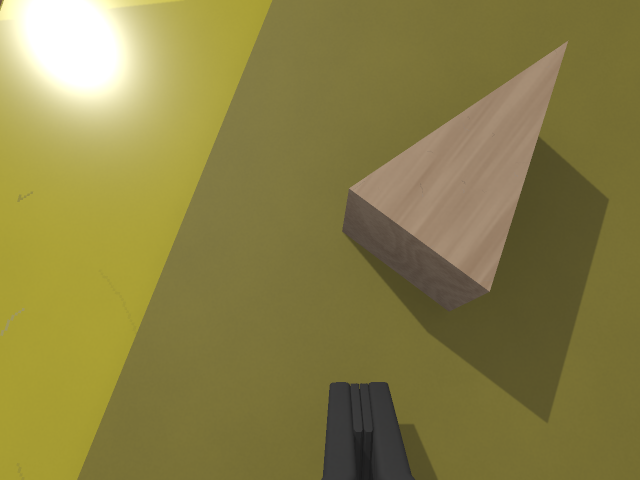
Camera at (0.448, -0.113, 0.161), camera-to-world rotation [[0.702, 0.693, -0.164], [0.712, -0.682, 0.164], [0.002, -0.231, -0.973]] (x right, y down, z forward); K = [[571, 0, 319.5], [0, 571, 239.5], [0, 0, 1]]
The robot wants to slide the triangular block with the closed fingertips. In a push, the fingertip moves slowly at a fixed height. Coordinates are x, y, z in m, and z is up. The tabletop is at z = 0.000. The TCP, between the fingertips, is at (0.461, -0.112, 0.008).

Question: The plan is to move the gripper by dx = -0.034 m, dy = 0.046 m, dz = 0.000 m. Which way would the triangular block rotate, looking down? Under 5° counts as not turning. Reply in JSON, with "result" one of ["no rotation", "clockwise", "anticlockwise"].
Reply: {"result": "clockwise"}

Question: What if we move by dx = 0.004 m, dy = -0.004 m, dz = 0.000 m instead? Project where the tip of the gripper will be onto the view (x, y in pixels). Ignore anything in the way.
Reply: (357, 437)

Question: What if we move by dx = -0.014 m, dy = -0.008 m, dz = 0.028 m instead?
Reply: (293, 400)

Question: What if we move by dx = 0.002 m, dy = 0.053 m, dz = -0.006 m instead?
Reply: (492, 281)

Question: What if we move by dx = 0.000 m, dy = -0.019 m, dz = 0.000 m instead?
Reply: (304, 468)
